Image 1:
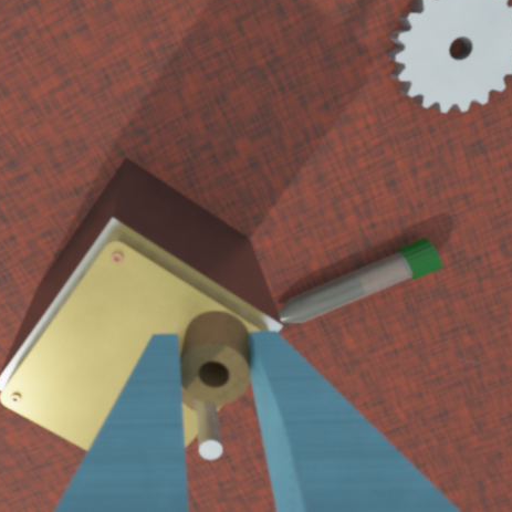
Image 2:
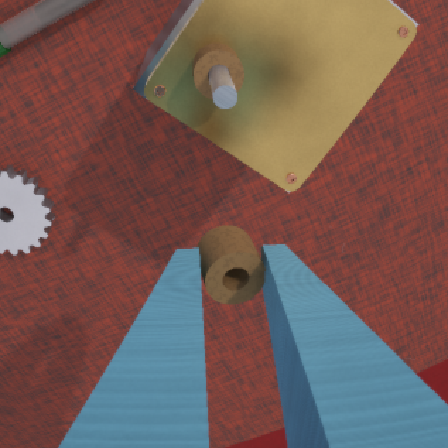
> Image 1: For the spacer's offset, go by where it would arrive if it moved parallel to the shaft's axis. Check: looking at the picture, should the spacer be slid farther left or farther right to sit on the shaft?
Farther left

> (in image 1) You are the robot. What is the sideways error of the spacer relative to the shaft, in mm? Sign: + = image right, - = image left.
+6.0 mm

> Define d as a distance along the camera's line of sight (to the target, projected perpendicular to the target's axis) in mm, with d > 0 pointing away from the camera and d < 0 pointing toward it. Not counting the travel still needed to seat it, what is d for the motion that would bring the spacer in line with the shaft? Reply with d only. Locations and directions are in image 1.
43.7

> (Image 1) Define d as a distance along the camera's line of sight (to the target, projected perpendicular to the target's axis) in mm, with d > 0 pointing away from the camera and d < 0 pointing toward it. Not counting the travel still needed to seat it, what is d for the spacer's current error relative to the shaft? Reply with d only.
-43.7

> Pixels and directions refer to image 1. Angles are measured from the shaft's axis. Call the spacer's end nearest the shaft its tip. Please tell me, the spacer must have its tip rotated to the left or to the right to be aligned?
To the left.

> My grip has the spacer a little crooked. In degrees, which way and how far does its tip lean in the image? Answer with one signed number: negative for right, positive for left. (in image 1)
-8°
